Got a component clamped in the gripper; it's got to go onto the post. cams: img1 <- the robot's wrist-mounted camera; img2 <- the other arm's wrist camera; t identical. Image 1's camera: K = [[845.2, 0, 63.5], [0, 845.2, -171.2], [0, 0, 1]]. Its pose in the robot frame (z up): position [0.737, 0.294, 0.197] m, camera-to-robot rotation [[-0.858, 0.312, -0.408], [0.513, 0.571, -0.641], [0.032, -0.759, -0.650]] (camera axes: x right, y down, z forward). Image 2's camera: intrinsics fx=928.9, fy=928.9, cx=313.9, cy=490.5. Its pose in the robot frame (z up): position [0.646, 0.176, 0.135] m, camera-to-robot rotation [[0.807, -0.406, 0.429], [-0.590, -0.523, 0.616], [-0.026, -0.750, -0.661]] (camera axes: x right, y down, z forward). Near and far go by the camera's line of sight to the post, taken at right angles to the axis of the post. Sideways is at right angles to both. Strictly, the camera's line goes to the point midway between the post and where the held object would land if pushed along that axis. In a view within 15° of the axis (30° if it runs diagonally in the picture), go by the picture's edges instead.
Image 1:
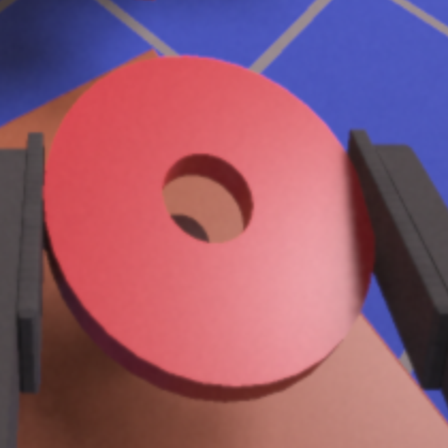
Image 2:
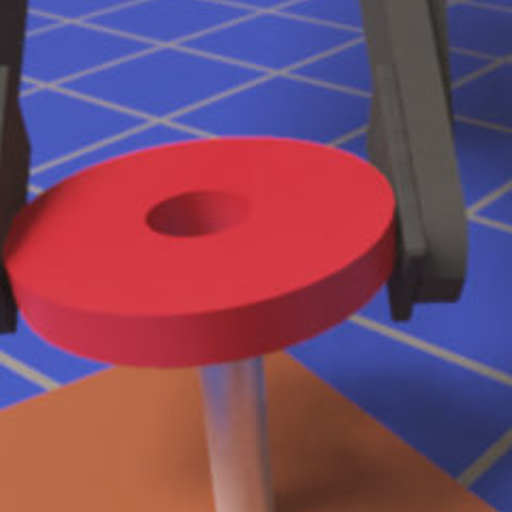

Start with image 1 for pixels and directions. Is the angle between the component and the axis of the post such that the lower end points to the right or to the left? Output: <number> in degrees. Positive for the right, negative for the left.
-3
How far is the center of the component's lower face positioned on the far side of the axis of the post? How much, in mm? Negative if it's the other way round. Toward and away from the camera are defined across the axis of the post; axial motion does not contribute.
0.6
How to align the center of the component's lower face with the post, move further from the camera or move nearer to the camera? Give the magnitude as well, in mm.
Nearer, 0.6 mm
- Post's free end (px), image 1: (180, 242)
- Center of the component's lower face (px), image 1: (198, 218)
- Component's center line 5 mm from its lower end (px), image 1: (206, 200)
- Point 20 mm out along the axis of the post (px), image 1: (200, 170)
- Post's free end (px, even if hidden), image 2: (226, 319)
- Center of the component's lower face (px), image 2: (207, 263)
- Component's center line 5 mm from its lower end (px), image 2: (200, 222)
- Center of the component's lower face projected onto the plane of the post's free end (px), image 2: (213, 320)
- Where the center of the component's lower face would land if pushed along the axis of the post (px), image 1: (191, 242)
